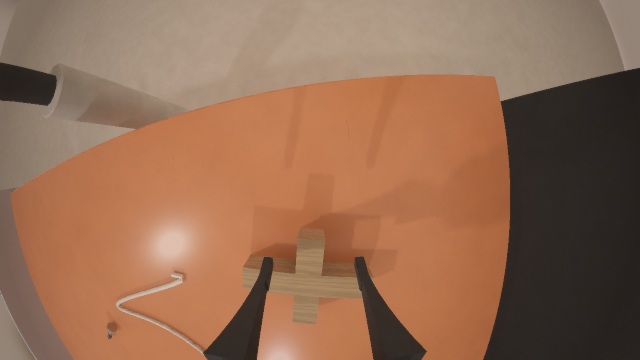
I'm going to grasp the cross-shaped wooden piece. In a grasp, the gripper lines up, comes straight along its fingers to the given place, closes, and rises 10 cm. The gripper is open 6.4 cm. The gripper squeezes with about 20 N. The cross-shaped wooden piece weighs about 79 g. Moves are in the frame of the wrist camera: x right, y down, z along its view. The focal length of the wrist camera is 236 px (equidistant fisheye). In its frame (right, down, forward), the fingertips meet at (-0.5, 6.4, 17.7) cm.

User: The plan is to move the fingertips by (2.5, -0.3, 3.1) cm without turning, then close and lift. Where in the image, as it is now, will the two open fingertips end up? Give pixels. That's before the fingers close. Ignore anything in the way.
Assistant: (307, 248) and (376, 246)

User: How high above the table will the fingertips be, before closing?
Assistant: 1.6 cm

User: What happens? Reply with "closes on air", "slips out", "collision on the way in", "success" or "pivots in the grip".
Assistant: collision on the way in

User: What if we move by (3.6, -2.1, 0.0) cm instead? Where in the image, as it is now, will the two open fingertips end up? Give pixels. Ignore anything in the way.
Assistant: (318, 236) and (399, 233)

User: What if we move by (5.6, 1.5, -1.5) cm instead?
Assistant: (346, 288) and (425, 280)

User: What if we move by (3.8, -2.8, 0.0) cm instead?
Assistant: (321, 228) and (401, 225)

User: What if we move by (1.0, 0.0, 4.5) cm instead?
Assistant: (292, 246) and (358, 245)

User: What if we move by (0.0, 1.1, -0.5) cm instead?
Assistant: (272, 277) and (354, 276)

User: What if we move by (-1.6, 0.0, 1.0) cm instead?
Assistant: (256, 256) and (333, 257)

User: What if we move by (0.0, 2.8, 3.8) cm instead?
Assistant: (282, 275) and (347, 275)
